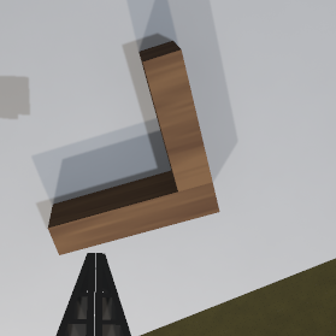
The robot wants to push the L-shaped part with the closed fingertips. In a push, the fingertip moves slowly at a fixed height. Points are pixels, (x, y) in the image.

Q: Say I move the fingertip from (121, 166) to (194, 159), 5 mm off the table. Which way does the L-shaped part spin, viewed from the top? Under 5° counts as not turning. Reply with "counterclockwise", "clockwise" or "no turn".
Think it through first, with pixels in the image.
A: In the image, it goes mostly right.
The center of mass is at (149, 170). Projected to the push's height, it's at (148, 163).
The push's line passes through the center of mass.
Pushing right, through the center of mass, slides it with almost no turn.
Answer: no turn
